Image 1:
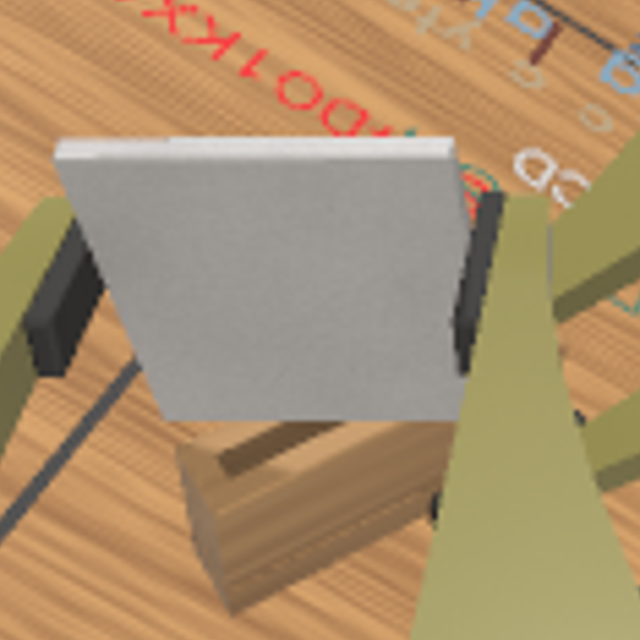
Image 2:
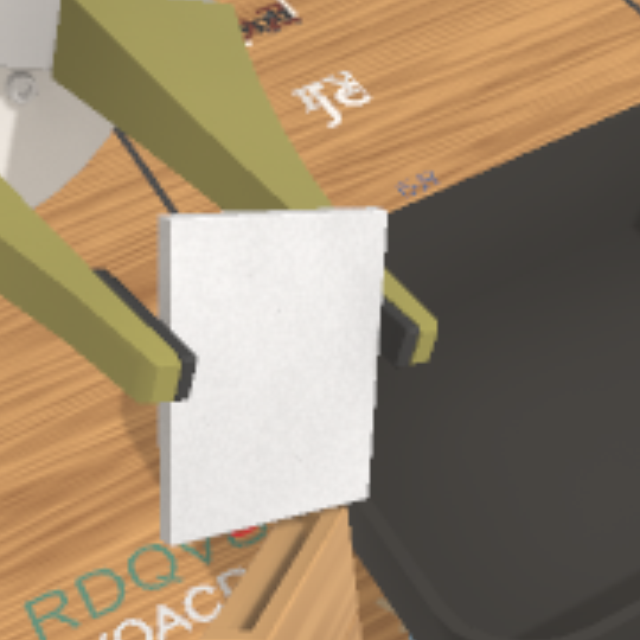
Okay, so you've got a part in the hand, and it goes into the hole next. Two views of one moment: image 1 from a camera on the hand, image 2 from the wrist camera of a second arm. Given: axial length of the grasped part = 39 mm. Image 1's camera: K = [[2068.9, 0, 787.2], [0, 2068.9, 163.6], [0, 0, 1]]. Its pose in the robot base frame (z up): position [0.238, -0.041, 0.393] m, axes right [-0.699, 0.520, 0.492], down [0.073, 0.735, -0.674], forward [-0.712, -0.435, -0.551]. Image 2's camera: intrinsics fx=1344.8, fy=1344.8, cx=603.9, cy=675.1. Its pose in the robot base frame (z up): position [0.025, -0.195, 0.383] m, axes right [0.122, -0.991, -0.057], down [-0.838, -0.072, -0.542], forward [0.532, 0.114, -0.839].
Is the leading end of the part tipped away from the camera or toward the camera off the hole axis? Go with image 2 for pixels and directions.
Toward
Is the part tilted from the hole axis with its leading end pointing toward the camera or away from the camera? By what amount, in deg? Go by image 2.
Toward, 2°
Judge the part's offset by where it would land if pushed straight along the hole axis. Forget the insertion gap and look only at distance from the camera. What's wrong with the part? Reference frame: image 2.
Too far from the camera.
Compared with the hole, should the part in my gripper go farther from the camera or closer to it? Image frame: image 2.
It should go closer to the camera.
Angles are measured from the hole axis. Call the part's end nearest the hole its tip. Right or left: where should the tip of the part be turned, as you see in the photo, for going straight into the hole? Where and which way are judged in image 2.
right
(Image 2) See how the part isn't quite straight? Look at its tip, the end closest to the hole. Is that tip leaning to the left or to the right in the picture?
Left
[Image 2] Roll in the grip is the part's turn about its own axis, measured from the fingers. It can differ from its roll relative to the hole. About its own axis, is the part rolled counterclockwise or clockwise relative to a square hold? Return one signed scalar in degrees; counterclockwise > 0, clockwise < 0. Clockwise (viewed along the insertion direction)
0
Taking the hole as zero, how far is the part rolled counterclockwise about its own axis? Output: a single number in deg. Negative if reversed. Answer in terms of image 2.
-35
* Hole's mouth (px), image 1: [376, 392]
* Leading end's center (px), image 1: [336, 412]
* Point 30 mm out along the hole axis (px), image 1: [373, 220]
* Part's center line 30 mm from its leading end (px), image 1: [274, 215]
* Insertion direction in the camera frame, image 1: [-0.15, 0.58, 0.80]
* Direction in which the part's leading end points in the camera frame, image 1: [0.00, 0.64, 0.77]
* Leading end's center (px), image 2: [270, 518]
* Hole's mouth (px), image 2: [278, 566]
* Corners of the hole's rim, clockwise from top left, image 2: [301, 512], [322, 513], [252, 630], [227, 629]
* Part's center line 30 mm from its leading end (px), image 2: [278, 287]
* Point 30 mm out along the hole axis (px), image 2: [245, 339]
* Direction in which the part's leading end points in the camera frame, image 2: [-0.15, 0.87, 0.46]
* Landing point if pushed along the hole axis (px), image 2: [274, 547]
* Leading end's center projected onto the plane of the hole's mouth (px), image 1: [337, 433]
